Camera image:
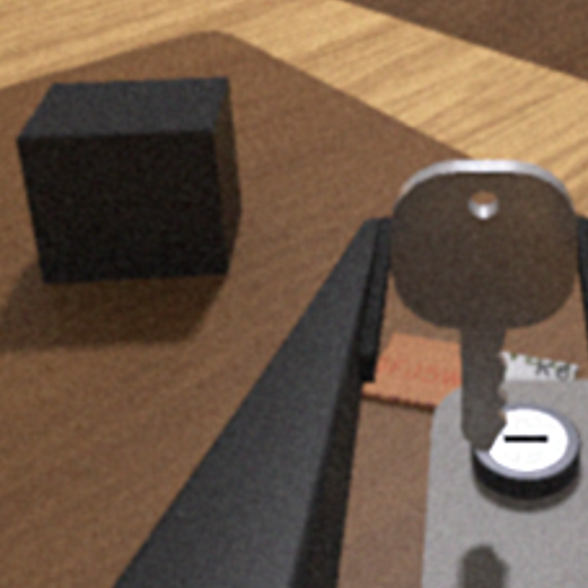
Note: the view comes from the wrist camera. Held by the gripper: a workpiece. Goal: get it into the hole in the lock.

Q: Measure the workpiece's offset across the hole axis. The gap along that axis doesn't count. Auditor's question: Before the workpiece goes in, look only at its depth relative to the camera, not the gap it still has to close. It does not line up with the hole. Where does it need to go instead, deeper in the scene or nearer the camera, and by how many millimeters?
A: Deeper in the scene, 10.1 mm
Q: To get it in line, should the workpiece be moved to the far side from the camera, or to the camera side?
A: To the far side from the camera, 10.1 mm.
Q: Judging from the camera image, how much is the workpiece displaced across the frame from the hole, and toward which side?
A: 6.3 mm toward the left
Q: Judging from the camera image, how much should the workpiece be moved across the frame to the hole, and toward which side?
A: 6.3 mm toward the right
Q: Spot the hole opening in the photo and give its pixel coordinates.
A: (525, 438)
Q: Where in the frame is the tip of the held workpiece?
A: (485, 446)
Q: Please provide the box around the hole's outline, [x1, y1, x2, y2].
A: [502, 433, 549, 444]
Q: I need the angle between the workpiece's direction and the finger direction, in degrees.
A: 90
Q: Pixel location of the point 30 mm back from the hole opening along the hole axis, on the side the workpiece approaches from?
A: (528, 283)
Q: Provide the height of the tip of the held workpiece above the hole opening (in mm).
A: 7.5
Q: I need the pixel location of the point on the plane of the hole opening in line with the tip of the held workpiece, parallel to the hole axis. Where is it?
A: (485, 485)
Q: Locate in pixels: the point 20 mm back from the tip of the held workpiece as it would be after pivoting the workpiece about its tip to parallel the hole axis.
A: (485, 338)
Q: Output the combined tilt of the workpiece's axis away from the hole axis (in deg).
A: 0
